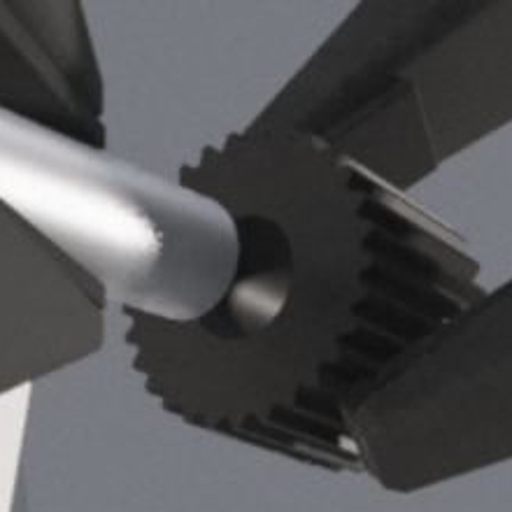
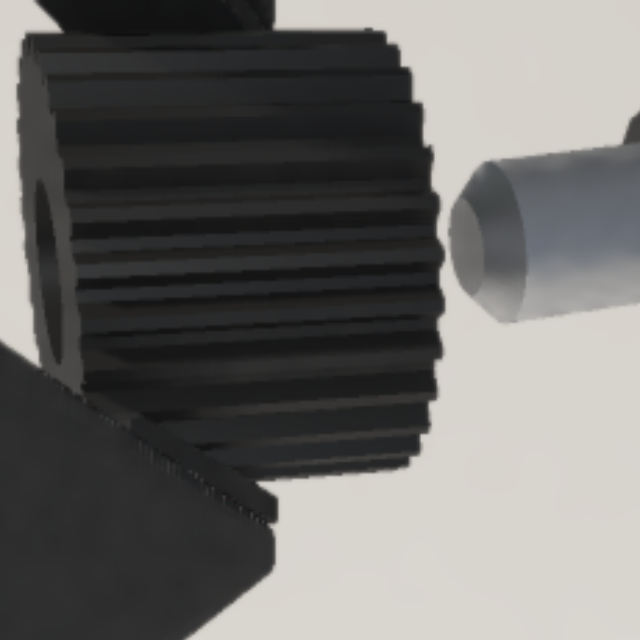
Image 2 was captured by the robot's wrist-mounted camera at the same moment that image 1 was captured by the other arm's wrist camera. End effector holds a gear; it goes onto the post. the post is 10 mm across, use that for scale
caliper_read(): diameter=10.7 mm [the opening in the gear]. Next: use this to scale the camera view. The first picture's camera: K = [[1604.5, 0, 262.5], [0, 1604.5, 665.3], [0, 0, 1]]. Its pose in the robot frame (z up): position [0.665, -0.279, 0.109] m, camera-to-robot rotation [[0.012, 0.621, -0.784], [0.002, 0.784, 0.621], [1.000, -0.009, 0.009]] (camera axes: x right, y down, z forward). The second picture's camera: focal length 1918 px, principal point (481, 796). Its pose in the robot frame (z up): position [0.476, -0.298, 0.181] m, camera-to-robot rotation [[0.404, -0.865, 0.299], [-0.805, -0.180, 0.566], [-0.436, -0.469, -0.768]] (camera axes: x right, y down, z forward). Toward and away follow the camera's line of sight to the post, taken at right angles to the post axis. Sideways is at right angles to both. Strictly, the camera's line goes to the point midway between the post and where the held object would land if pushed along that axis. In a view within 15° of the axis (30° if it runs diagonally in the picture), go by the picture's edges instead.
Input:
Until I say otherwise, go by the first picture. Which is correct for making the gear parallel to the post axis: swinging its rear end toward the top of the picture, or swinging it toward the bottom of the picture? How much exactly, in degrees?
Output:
3 degrees up
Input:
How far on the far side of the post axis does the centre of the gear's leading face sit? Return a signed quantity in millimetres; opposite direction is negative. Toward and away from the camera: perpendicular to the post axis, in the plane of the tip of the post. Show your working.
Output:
The first picture: leading end at (240, 277), post at (201, 263)
The second picture: leading end at (381, 256), post at (466, 247)
Let g be the gap along the axis, d the offset away from the first picture's camera, and s the offset downward in the first picture
s ≈ 0.0 mm
In the first picture it looks 3.5 mm out along the axis: 0.6 g - 0.8 d = 3.5
In the second picture it looks 5.3 mm out along the axis: 0.93 g + 0.05 d + 0.35 s = 5.3
Solving: g = 5.7 mm, d = -0.1 mm
So: -0.1
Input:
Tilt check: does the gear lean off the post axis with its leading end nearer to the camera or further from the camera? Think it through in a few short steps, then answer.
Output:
Leading end at (240, 277)
20 mm back along its center line: (362, 336)
If it were straight, that would be at (355, 320)
The difference has a component of 13.2 px nearer to the camera
At about 8.96 px/mm, that's 13.2 / 8.96 = 1.5 mm
Its rear end leans asin(1.5 / 20) = 4° that way, so its leading end points further from the camera
So: further
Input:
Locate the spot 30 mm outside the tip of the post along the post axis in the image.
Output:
(375, 328)
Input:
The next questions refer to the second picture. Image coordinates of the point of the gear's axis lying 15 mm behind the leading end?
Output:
(139, 268)
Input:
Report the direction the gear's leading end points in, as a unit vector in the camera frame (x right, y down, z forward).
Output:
[0.95, -0.13, 0.29]
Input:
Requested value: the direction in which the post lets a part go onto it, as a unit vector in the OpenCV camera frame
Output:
[0.92, -0.22, 0.32]
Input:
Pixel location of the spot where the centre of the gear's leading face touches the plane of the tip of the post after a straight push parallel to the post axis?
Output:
(466, 244)
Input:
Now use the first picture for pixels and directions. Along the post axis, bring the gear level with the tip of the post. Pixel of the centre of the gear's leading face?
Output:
(202, 263)
